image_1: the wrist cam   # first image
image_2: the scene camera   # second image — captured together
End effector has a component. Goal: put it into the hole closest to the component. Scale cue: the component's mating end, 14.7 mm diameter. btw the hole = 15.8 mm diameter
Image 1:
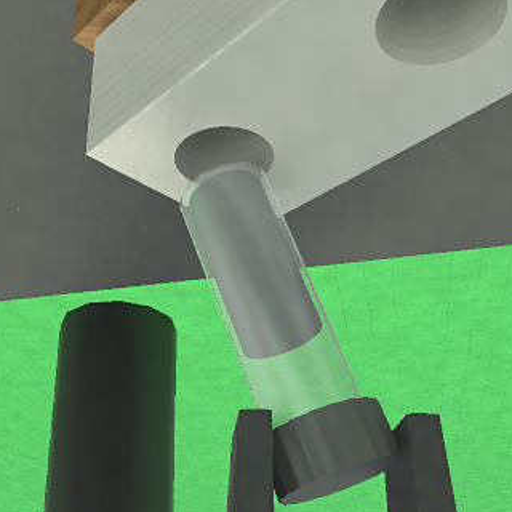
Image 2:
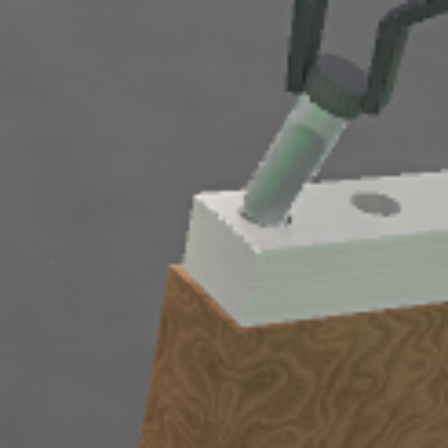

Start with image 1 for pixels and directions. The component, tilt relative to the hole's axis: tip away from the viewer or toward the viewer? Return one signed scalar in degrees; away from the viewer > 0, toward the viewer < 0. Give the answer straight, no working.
-2
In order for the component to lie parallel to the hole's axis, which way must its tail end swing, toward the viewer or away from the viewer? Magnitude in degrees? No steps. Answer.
toward, 2°
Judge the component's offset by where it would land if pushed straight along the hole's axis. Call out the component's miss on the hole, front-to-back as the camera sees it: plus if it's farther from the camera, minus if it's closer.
+4.5 mm
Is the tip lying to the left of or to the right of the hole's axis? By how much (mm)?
left, 0.5 mm
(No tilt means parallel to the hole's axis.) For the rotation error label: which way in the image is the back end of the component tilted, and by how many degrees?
Right, 19°
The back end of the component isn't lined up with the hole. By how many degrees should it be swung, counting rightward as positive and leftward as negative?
-19°
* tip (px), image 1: [220, 187]
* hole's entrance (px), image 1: [224, 158]
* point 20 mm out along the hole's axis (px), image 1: [223, 270]
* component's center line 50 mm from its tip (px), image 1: [339, 476]
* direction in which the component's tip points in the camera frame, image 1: [-0.31, -0.88, 0.36]
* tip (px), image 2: [261, 212]
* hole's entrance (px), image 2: [265, 214]
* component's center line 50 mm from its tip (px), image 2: [344, 76]
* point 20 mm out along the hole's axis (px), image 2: [276, 151]
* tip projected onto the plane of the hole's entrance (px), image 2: [259, 220]
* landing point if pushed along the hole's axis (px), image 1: [221, 175]
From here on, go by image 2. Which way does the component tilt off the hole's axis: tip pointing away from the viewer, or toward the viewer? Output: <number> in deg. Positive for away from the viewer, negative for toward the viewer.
6
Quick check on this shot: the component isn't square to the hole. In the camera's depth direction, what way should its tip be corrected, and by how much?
Toward the camera, 6°
